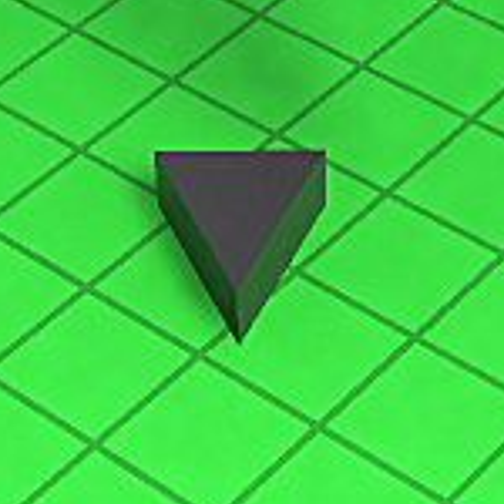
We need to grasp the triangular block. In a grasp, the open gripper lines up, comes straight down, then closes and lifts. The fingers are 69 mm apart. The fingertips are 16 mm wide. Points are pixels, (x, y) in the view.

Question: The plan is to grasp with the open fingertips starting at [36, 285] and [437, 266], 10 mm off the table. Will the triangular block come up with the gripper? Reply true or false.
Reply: true
